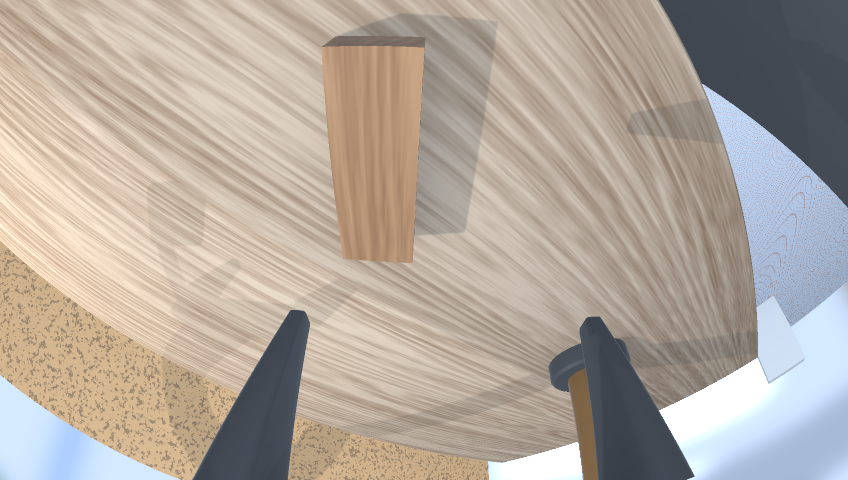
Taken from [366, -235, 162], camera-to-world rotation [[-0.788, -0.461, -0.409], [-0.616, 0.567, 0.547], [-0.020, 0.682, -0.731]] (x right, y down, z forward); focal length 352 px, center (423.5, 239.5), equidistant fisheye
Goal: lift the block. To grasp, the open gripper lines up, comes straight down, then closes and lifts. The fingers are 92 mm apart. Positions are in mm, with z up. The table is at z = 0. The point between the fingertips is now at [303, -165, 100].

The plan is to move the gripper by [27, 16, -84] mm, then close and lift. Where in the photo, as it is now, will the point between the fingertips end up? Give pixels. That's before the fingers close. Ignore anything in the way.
[380, 170]

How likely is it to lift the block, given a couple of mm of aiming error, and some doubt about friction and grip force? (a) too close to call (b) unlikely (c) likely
c
